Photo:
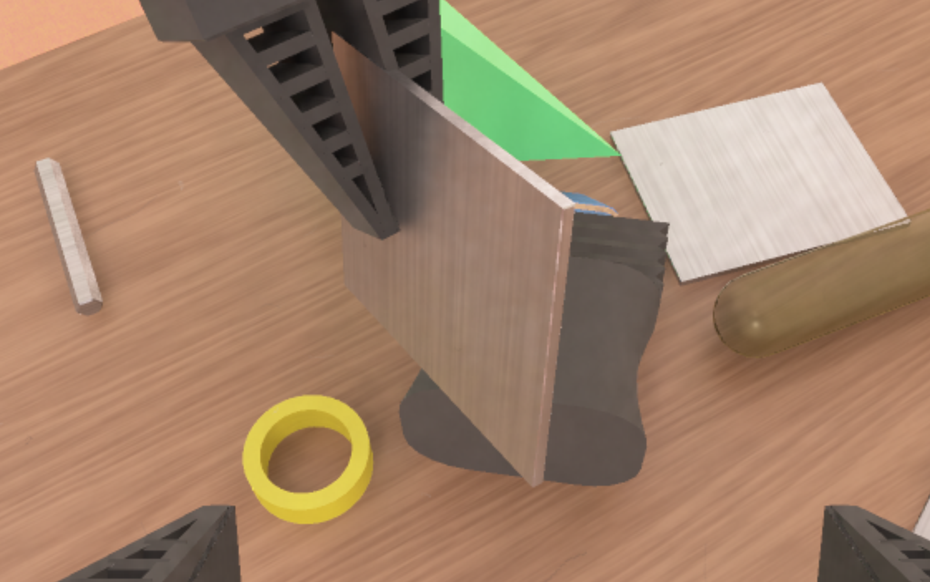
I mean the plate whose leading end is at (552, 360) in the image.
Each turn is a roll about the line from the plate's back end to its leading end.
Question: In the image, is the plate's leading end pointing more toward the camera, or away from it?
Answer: toward
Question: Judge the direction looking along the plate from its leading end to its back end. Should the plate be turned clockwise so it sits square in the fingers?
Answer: no
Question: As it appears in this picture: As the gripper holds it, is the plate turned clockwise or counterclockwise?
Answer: clockwise
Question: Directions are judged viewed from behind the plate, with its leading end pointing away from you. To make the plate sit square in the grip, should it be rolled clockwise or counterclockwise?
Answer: clockwise
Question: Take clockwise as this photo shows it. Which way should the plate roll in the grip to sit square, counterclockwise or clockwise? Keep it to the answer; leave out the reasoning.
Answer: counterclockwise
